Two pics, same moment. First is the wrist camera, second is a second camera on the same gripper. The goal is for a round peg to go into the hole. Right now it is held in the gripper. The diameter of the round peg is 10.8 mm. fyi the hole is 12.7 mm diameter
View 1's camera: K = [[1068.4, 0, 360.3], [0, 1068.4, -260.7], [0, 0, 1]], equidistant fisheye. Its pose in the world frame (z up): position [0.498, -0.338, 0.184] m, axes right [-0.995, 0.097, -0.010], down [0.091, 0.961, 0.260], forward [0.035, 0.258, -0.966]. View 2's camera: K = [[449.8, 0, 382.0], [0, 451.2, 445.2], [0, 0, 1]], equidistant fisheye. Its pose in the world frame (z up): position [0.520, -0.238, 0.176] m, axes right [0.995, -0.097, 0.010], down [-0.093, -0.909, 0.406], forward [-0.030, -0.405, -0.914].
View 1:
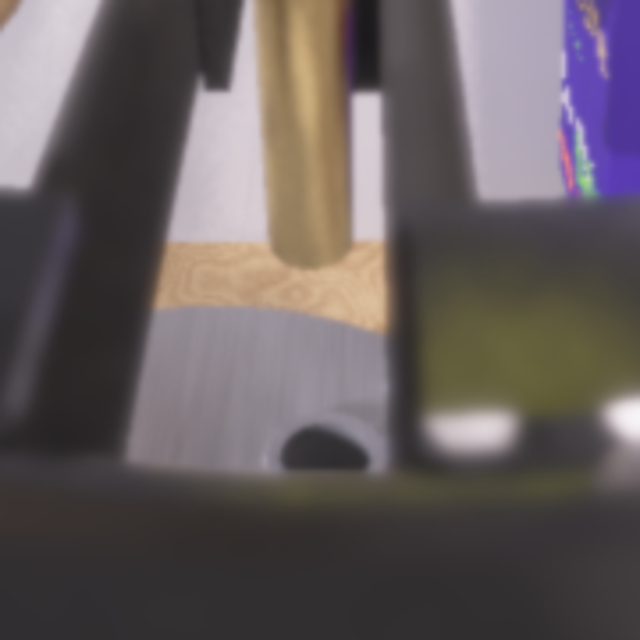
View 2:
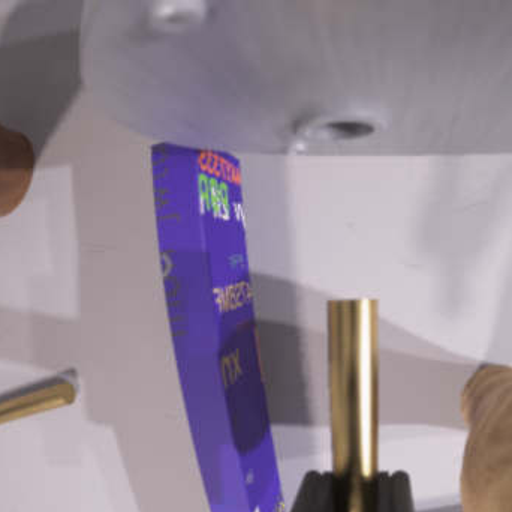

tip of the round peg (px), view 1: x=311, y=239
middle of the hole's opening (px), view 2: x=340, y=131
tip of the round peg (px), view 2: x=352, y=299
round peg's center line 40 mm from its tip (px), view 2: x=355, y=477
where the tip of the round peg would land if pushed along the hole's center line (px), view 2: x=342, y=143
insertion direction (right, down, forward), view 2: [-0.05, -0.91, -0.41]
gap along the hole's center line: 33.4 mm
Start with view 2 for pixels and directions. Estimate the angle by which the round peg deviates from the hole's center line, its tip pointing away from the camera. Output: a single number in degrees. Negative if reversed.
4.3
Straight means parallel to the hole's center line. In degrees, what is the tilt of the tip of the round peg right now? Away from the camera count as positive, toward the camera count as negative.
+4.3°
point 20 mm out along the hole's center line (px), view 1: x=314, y=365
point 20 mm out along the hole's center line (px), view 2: x=346, y=233
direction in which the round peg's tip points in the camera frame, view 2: [0.00, -0.94, -0.33]
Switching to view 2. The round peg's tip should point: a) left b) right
a
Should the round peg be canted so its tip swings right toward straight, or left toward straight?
Left
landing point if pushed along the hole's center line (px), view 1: x=329, y=403
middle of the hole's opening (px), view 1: x=326, y=455
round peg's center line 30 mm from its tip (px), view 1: x=304, y=51
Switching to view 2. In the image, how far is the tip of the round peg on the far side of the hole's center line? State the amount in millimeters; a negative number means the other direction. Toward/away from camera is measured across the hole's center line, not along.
9.8
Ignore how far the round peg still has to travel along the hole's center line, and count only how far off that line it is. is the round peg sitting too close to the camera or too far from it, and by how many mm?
too far from the camera, 9.8 mm
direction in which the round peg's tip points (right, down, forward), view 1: [0.00, 0.94, 0.33]
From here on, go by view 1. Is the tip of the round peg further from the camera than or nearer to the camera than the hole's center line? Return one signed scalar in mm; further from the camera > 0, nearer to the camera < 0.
9.7
